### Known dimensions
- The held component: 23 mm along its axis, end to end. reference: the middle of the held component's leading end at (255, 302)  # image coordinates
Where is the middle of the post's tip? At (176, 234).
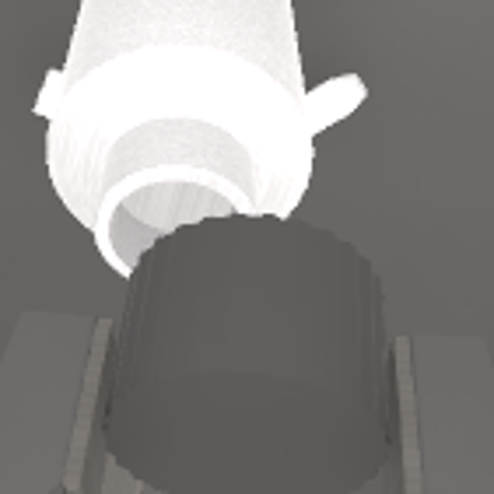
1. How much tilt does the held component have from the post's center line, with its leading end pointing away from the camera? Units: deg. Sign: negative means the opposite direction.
-6
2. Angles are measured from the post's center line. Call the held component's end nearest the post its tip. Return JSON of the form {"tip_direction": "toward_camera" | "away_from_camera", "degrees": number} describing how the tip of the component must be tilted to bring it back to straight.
{"tip_direction": "away_from_camera", "degrees": 6}
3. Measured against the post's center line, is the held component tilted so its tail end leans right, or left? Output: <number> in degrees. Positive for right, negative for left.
-5
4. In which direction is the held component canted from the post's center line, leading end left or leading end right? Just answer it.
right
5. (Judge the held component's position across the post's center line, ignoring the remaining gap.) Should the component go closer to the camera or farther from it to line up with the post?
Farther
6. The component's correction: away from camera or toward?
Away from the camera.
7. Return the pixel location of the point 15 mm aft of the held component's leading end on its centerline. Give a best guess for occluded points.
(248, 397)
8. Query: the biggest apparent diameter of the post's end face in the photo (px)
159 px
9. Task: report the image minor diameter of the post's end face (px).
119 px
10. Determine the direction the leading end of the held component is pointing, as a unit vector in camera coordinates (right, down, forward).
[0.06, -0.75, 0.66]
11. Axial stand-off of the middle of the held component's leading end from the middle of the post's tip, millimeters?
25.0 mm
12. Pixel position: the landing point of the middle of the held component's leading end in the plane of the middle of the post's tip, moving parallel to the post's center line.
(249, 186)
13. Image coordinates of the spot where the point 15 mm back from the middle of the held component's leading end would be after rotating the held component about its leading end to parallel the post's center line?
(260, 389)
